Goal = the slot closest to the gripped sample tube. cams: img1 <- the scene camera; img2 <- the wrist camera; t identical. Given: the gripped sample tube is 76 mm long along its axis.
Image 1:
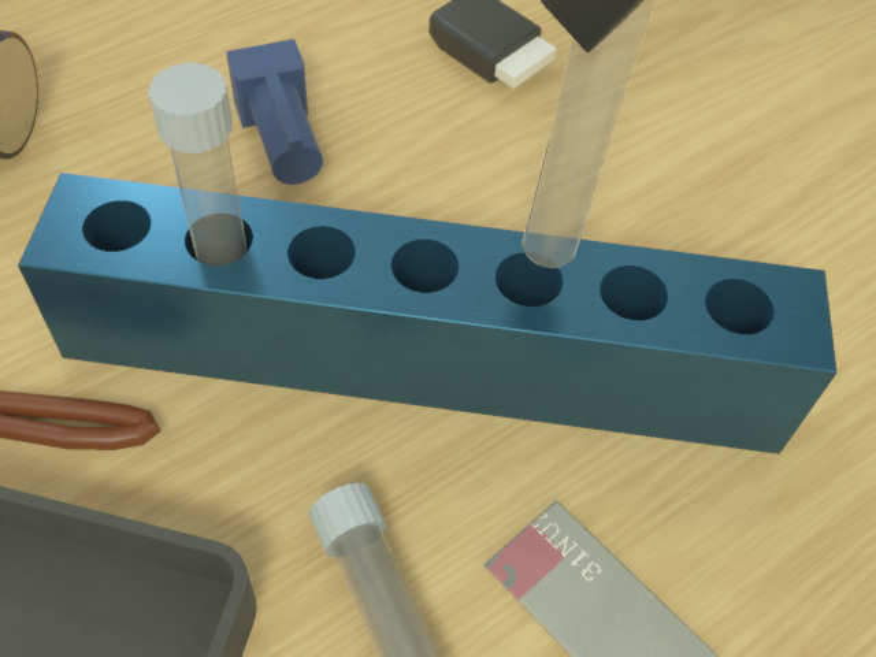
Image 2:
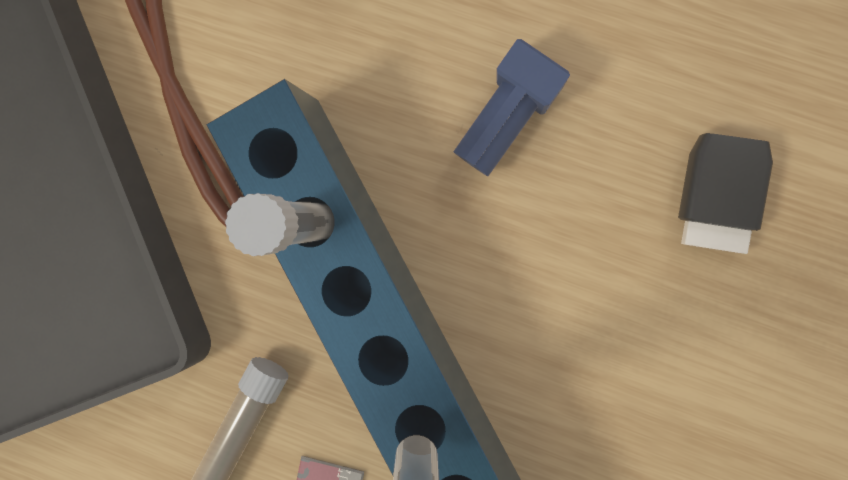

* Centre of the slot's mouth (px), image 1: (529, 279)
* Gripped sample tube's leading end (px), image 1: (548, 249)
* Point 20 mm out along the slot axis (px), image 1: (541, 217)
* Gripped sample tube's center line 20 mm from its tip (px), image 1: (569, 175)
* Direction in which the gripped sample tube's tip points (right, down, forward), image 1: [-0.11, 0.63, 0.77]
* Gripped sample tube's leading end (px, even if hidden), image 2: (416, 454)
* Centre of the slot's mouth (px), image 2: (420, 430)
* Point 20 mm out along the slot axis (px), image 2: (411, 456)
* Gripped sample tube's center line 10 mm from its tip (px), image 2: (416, 469)
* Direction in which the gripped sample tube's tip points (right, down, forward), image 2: [0.00, -0.04, 1.00]
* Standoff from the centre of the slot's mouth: 11.6 mm
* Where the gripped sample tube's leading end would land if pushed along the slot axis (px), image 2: (421, 439)
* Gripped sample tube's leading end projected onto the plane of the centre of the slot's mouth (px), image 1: (540, 284)
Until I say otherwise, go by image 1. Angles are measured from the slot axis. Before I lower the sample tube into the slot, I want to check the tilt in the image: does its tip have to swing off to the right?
Yes
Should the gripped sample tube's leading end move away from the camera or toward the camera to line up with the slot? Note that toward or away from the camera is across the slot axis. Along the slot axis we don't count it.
Away
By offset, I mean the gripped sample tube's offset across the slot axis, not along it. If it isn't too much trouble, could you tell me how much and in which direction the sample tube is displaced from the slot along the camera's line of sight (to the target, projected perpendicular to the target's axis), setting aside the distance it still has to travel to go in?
0.8 mm toward the camera
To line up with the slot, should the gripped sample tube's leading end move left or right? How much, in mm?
Left, 2.6 mm
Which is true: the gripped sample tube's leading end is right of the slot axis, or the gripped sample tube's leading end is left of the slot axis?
Right
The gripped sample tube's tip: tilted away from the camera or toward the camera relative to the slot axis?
Toward
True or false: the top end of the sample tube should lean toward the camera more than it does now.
True
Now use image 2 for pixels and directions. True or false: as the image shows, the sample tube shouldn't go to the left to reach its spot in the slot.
False
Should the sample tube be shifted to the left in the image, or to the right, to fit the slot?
It should be shifted to the left.
